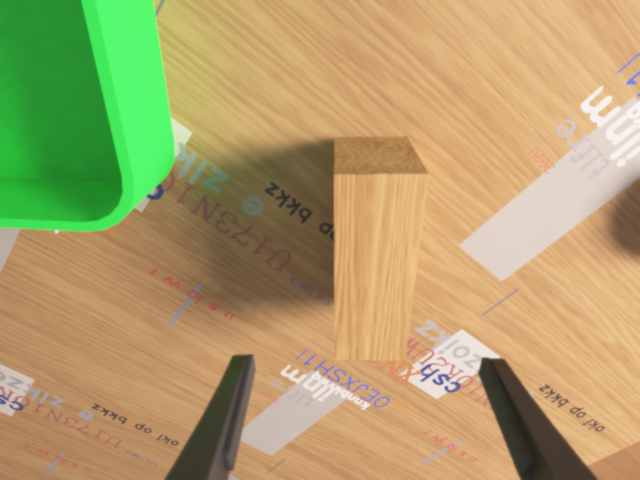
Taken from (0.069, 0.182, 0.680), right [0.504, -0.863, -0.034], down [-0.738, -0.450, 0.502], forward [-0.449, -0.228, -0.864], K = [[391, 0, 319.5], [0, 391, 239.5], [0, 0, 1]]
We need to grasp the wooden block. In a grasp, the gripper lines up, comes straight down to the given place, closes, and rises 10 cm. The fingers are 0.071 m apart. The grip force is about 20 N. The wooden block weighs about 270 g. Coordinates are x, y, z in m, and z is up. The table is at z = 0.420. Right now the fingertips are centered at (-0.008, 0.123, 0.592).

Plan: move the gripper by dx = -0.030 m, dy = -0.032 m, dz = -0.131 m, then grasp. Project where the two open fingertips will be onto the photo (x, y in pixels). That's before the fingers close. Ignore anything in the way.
(314, 254) and (422, 255)

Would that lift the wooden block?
Yes
